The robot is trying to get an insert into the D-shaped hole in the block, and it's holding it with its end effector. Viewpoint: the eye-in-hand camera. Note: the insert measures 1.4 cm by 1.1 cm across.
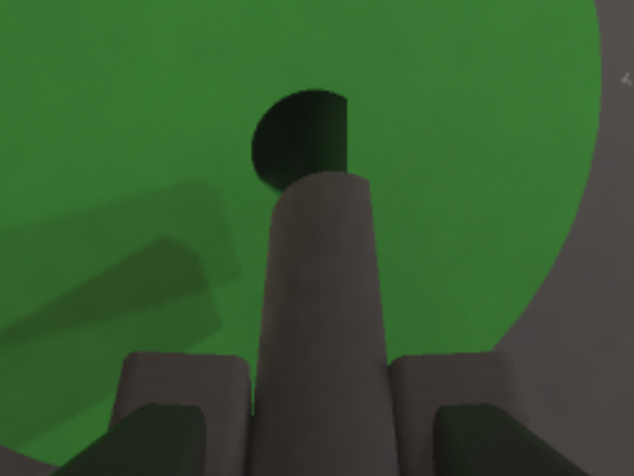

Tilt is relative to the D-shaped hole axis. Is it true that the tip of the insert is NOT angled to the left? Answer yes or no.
yes

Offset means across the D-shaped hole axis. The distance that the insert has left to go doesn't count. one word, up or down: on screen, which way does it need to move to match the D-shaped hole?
up

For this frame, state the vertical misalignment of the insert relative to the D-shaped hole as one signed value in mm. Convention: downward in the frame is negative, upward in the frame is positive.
-7.2 mm

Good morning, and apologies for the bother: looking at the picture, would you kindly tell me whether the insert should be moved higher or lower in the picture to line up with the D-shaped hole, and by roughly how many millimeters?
Higher, by 7.2 mm

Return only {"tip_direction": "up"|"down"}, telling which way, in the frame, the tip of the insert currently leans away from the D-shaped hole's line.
{"tip_direction": "up"}

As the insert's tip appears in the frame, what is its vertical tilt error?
Tip tilted up
